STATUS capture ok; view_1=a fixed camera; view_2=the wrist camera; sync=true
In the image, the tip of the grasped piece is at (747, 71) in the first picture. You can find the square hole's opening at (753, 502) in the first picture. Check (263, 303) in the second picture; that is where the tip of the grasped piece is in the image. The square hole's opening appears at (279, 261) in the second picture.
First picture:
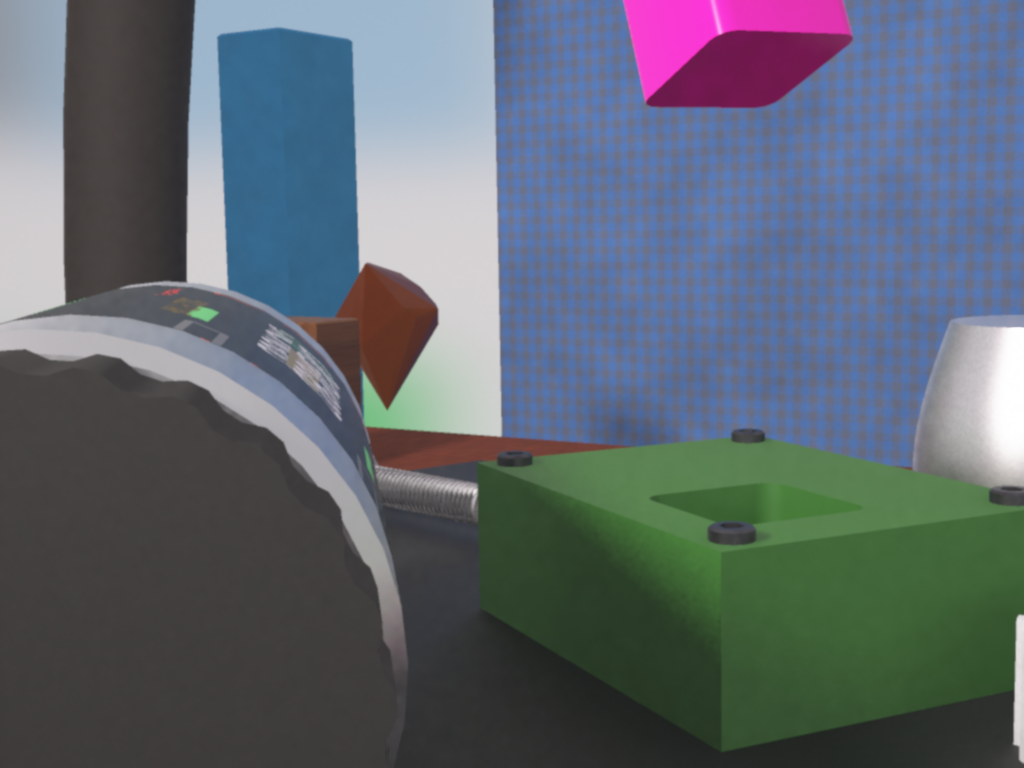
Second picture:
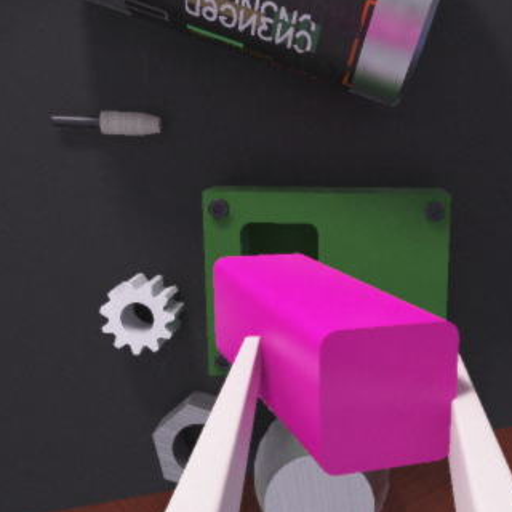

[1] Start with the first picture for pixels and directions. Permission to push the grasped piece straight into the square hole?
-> Not yet. Swing the grasped piece's tail end 12° right and 17° towards the camera, pivoting on its leading end. Move the grasped piece 0.0011 m right and 0.0011 m towards the camera. Then guide it straight in.
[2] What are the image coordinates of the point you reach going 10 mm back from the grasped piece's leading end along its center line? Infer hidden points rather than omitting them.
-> (733, 14)
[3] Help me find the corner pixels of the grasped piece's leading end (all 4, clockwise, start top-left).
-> (638, 107), (721, 29), (861, 34), (769, 108)
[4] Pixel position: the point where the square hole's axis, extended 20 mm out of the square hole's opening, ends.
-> (753, 380)
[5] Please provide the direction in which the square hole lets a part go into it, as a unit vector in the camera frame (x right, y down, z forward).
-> [0.02, 0.99, 0.12]
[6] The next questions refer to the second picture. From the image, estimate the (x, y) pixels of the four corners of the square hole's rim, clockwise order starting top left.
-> (239, 222), (318, 223), (318, 299), (241, 299)
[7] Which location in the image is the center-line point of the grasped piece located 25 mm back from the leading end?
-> (291, 324)
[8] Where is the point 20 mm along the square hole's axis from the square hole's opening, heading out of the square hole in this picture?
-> (274, 271)
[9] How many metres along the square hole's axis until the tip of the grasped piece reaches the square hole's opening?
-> 0.0687 m
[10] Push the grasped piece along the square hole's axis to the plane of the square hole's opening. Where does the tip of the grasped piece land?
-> (284, 260)
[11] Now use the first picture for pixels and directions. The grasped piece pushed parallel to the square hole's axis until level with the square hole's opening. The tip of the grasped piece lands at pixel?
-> (746, 501)
